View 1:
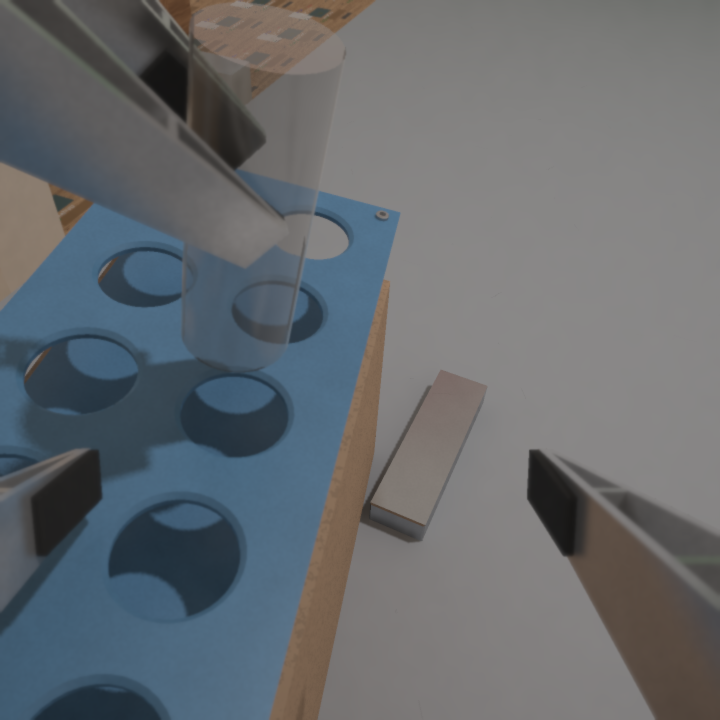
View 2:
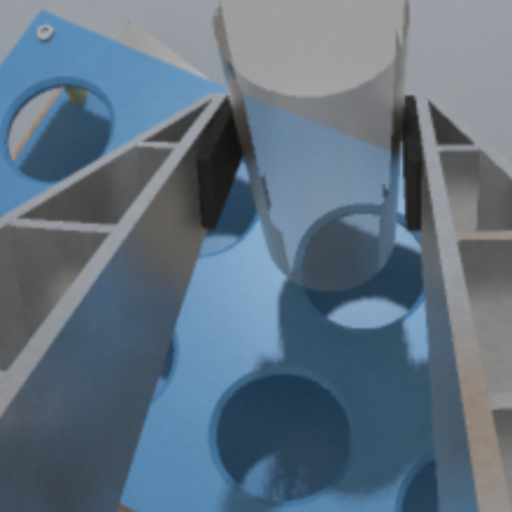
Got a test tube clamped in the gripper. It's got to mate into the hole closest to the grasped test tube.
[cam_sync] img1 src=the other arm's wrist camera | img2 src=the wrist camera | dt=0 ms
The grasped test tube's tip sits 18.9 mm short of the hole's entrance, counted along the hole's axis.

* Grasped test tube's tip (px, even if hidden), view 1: (235, 335)
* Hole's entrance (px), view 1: (235, 409)
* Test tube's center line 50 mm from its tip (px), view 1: (260, 120)
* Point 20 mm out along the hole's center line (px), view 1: (239, 350)
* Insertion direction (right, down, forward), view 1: [-0.18, 0.67, 0.72]
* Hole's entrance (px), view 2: (363, 266)
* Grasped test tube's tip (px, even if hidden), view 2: (330, 232)
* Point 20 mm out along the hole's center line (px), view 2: (361, 228)
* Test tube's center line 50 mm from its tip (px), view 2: (316, 76)
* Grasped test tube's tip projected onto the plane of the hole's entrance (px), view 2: (335, 268)
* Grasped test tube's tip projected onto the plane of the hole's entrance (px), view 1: (231, 391)

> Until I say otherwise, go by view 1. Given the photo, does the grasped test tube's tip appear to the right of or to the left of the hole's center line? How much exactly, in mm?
Left, 1.1 mm

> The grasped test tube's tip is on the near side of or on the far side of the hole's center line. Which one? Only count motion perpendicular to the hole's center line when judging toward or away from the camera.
Far side

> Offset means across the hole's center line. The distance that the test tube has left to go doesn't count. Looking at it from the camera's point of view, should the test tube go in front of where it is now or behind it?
front

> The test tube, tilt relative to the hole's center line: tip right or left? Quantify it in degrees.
Left, 2 degrees
